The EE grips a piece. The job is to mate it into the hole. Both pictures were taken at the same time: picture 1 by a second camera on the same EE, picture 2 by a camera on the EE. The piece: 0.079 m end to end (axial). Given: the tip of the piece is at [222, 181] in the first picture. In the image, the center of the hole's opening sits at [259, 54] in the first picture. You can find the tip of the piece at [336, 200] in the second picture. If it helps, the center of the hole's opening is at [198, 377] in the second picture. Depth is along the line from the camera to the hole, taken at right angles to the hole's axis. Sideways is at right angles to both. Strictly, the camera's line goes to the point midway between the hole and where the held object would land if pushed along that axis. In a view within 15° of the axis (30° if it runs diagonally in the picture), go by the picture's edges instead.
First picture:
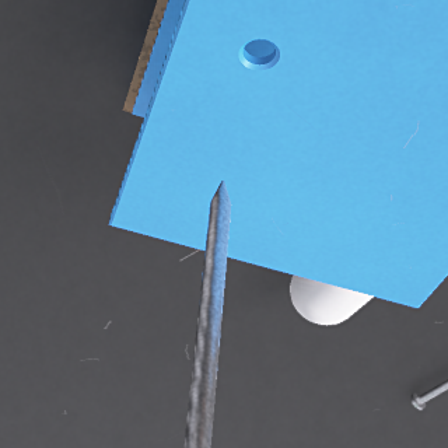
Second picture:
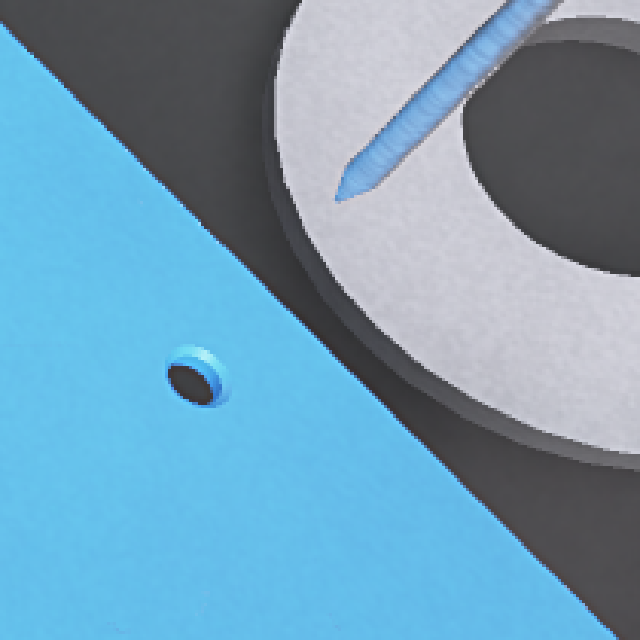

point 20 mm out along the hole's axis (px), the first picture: [251, 166]
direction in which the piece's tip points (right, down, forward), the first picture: [0.21, -0.70, 0.69]
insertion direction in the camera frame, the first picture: [0.21, -0.70, 0.69]
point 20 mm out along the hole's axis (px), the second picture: [326, 251]
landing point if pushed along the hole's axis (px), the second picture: [199, 339]
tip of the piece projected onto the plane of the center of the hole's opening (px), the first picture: [234, 61]

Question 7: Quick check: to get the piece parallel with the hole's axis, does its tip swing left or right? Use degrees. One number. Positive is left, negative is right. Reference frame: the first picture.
0

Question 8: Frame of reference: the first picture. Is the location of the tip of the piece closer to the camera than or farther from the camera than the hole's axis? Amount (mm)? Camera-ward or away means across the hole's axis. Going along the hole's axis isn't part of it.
farther, 1 mm

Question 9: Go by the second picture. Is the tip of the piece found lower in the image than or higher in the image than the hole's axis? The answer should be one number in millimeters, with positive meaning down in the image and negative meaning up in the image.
-2

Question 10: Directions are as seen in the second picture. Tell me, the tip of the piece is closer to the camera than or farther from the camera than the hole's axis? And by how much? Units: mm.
farther, 3 mm
